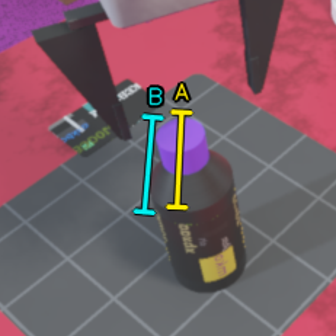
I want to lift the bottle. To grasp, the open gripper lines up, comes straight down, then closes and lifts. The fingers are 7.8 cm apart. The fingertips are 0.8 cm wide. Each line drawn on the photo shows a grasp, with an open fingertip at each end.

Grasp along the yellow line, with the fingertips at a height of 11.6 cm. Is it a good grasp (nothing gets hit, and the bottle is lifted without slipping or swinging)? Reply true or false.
true
